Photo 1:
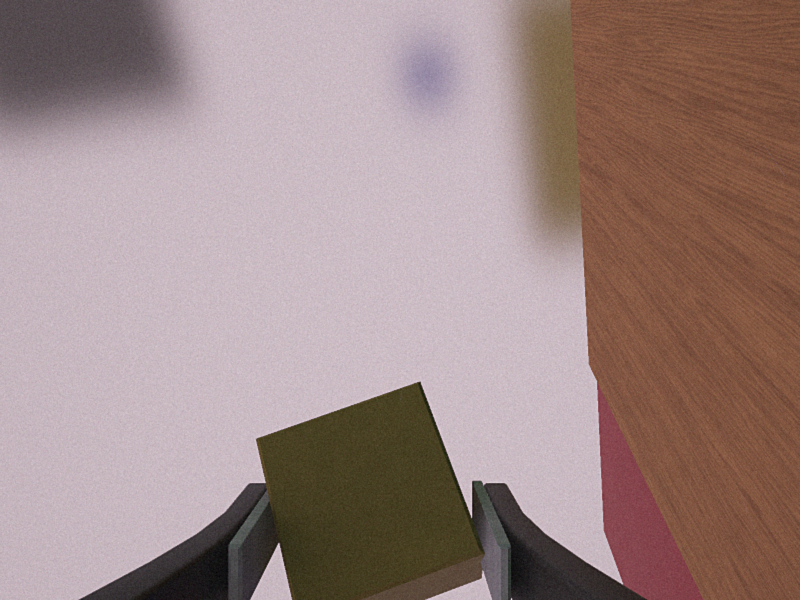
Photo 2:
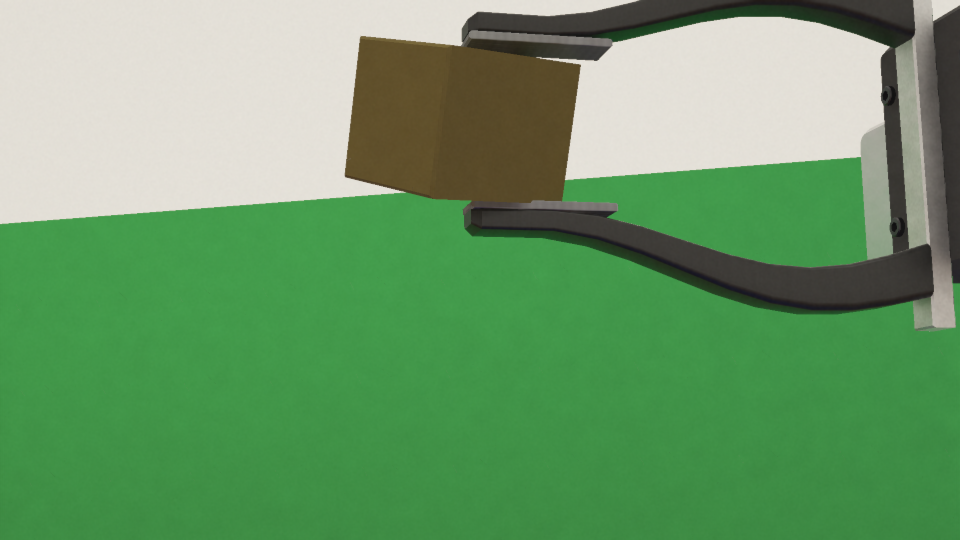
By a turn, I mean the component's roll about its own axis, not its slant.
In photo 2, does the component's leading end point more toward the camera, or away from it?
toward

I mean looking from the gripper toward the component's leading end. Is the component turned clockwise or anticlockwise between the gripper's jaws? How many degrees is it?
anticlockwise, 18°

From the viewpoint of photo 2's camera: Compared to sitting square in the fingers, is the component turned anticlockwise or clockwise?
clockwise

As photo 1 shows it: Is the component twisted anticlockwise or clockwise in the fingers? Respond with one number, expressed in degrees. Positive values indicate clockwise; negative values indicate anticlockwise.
-18

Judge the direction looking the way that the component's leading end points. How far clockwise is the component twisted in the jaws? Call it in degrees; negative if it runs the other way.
-18

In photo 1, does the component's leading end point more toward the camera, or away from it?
away
